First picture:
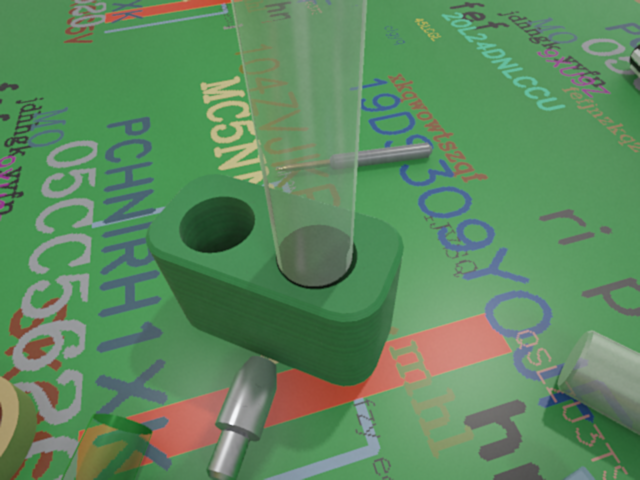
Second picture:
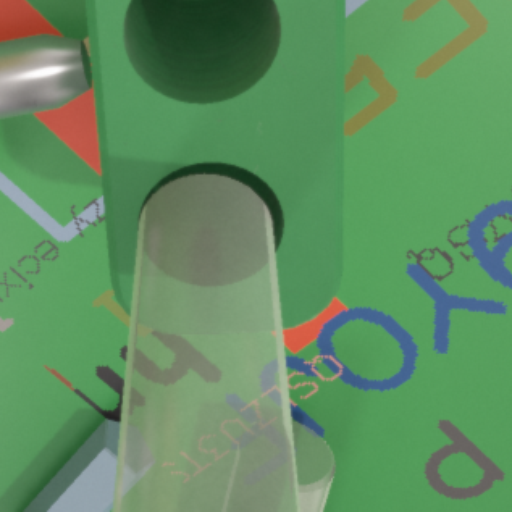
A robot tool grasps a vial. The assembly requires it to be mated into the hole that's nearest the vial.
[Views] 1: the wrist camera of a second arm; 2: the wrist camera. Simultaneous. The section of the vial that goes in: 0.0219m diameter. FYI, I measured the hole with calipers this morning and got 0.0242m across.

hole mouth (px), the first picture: (316, 255)
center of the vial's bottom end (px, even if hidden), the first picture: (314, 255)
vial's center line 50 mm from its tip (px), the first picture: (306, 115)
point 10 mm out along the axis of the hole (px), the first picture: (314, 233)
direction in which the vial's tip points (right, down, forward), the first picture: [0.02, 0.60, 0.80]
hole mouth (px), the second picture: (210, 226)
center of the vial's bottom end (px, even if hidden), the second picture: (205, 227)
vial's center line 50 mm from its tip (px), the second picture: (206, 468)
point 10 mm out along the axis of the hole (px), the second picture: (213, 261)
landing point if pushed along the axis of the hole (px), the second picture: (205, 225)
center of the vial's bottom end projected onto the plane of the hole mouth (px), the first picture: (314, 257)

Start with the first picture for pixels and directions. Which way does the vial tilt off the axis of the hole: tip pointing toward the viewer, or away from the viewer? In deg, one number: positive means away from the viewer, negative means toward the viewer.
+3

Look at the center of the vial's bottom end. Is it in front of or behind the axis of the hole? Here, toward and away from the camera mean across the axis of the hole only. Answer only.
in front

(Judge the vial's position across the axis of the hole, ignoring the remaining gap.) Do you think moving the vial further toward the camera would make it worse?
Yes

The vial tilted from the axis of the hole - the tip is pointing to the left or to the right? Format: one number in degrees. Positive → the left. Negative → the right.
+1
